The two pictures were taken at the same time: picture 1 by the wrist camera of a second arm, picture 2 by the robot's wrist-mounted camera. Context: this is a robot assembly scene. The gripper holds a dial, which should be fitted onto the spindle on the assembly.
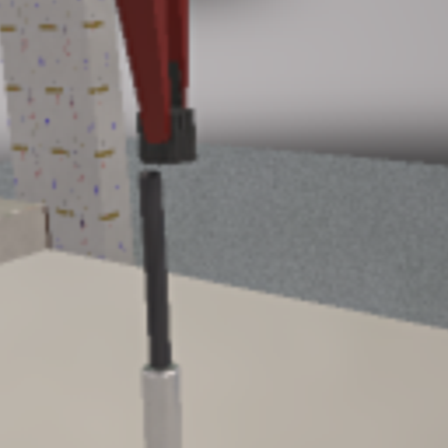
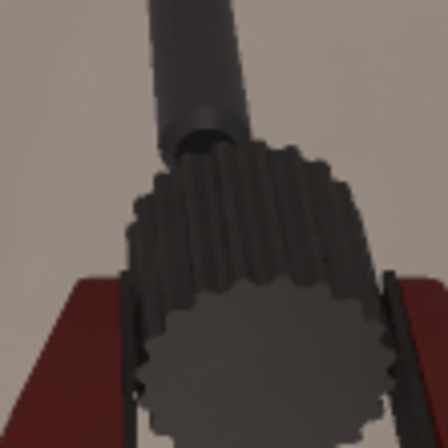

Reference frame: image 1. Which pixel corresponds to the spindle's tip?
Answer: [149, 170]

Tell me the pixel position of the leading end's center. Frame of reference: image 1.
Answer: [168, 160]

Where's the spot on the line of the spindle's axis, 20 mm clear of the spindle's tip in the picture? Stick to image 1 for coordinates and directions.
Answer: [144, 100]

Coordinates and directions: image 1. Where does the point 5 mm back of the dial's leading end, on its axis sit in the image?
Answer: [167, 142]

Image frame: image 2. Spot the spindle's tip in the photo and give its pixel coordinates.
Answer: [206, 155]

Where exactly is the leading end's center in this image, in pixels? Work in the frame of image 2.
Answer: [243, 235]

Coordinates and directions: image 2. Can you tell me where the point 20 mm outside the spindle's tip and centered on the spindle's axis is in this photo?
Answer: [230, 359]

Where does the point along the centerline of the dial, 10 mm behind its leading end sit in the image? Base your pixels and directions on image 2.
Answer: [259, 335]

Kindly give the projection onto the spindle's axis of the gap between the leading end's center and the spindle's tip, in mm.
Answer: 2.4

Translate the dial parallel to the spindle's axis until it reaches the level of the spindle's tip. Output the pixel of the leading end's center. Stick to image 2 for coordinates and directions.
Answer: [240, 213]

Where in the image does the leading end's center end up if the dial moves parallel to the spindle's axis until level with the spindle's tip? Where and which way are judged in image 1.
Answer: [168, 168]

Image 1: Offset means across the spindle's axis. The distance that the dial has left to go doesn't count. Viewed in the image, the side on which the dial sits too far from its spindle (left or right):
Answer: Right

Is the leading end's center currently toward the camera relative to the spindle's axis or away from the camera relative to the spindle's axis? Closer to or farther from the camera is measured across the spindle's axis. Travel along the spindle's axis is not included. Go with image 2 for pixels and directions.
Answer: away

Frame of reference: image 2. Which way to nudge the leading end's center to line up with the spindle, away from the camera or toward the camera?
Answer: toward
